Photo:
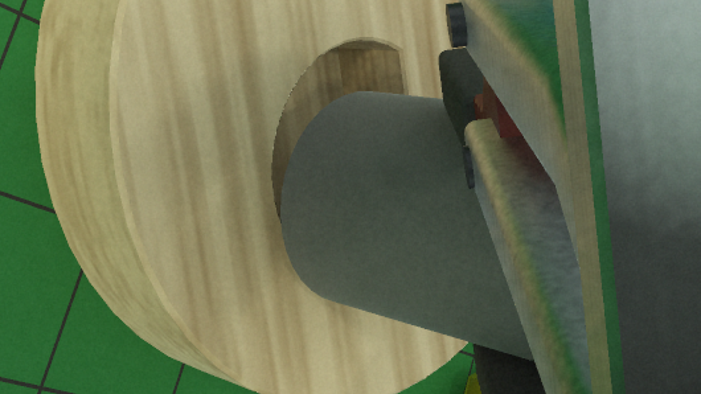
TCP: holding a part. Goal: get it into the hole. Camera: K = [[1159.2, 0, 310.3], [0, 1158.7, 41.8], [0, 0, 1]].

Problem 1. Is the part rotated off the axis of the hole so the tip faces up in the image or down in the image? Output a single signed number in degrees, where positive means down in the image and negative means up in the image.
0

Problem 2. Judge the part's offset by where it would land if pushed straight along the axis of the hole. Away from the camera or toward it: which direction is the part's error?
Toward the camera.
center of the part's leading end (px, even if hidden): (354, 195)
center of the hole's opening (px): (363, 158)
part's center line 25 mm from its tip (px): (474, 219)
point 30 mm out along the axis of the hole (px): (509, 180)
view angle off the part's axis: 46 degrees
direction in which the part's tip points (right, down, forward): [-0.68, -0.04, 0.73]
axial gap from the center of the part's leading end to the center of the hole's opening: 1.2 mm
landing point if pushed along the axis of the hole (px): (349, 194)
